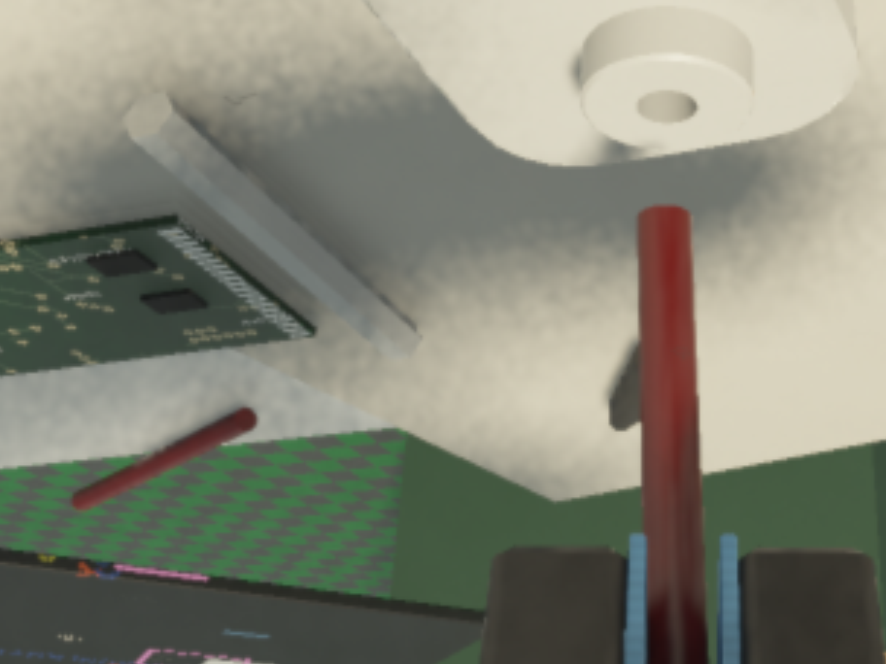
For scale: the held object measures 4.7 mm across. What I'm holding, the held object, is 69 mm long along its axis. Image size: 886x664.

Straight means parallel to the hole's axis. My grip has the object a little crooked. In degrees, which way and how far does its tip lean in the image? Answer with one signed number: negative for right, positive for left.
2°

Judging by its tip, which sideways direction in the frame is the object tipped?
Left

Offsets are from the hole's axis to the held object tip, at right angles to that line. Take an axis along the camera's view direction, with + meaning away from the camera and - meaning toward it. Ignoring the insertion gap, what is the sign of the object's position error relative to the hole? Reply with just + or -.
+
